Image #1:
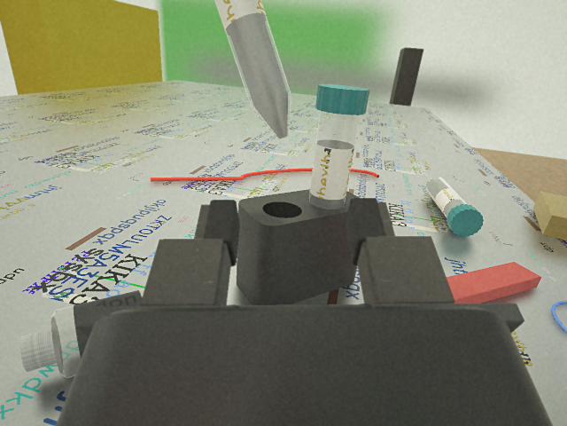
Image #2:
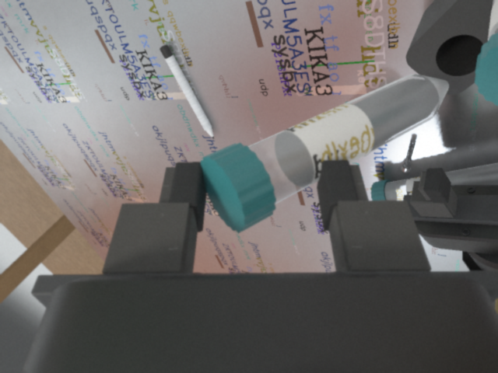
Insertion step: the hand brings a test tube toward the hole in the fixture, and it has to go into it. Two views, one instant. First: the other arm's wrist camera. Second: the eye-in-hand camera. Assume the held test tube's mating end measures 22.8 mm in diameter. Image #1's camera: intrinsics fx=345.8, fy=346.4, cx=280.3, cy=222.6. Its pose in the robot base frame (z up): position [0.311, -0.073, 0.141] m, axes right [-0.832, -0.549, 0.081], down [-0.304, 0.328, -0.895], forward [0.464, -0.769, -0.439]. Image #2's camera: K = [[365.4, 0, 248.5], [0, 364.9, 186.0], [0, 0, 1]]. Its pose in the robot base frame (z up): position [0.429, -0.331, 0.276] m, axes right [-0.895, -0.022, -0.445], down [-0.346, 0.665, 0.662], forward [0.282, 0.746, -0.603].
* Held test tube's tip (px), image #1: (283, 138)
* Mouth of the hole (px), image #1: (282, 209)
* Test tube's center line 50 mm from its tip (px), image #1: (253, 47)
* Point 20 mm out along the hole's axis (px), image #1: (285, 177)
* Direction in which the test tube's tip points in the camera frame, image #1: [0.32, 0.93, 0.16]
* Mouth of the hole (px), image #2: (459, 56)
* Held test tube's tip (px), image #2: (443, 85)
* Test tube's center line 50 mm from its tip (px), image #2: (370, 121)
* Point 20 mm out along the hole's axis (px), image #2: (455, 73)
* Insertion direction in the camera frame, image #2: [0.45, -0.66, 0.60]
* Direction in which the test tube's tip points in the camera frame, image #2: [0.82, -0.41, 0.40]
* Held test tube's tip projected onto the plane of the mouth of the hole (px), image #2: (452, 49)
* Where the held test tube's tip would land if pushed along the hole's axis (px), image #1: (278, 205)
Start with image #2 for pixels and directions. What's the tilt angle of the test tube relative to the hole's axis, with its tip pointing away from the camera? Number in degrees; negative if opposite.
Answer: 7
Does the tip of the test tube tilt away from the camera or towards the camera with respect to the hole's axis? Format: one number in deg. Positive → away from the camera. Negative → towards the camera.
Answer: 7
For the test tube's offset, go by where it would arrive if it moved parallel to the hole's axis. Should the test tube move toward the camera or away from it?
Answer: away
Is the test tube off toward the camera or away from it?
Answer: toward
